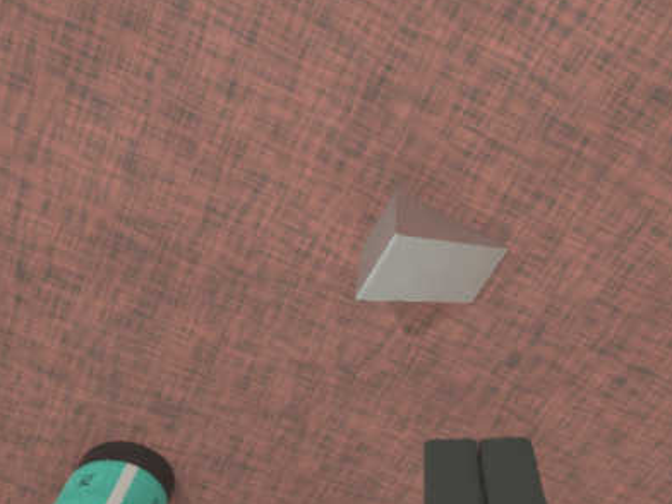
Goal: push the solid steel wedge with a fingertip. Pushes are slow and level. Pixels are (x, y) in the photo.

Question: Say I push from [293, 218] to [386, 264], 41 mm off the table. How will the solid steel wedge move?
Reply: It slides along with almost no turn.

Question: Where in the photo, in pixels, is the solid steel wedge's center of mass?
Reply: [419, 253]
